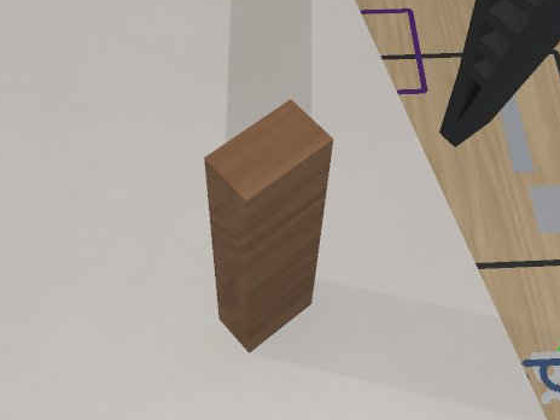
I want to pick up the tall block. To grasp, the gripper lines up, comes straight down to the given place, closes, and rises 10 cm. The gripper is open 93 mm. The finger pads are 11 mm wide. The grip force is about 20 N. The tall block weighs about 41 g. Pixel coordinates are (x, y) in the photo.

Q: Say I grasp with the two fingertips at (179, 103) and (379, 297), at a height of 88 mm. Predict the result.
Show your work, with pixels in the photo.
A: Way in: clear.
The fingers overlap it by 26 mm from their tips.
Width at the pads: 18 mm
Once gripped, the pads press on it head-on.
Weight: about 41 g
Center of mass: (267, 243), 1 mm horizontally from the middle of where it's gripped
The pads can hold that.
Answer: It's held firmly, and lifts cleanly.
